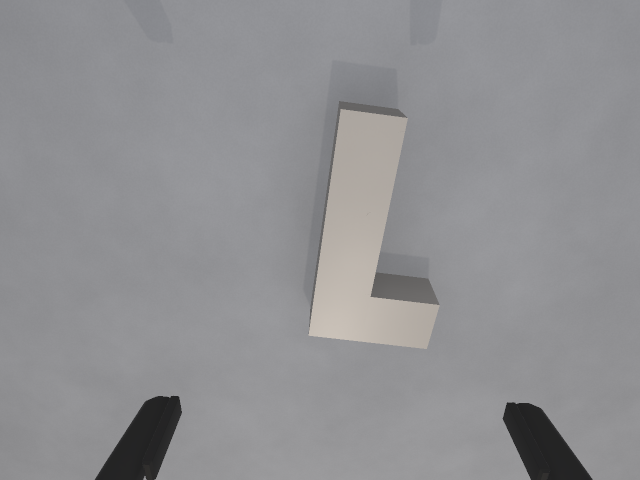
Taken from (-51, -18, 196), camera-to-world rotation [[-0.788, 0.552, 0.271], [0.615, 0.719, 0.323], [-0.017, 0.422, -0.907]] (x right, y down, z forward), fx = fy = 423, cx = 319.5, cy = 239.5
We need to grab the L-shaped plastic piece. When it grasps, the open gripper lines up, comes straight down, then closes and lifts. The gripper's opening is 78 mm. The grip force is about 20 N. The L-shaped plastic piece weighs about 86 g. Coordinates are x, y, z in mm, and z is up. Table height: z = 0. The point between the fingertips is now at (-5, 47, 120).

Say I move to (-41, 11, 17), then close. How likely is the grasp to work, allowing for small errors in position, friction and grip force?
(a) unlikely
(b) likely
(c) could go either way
b

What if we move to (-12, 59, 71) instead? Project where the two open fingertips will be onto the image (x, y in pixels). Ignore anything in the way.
(264, 307) and (486, 310)
